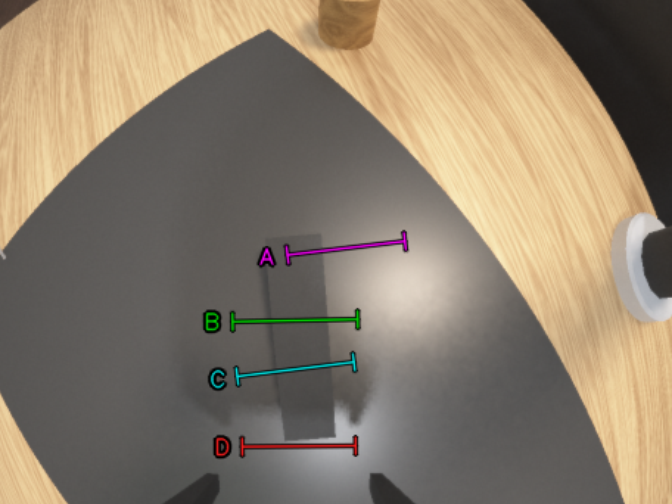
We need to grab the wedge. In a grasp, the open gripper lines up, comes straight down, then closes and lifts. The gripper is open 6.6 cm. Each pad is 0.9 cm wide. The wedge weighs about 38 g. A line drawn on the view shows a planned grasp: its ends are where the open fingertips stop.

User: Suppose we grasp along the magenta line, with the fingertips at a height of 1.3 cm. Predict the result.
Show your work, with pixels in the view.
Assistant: Open fingertips: [287, 255] and [404, 241]
Way in: a finger hits the wedge at [285, 245].
Answer: A finger hits the wedge on the way in.
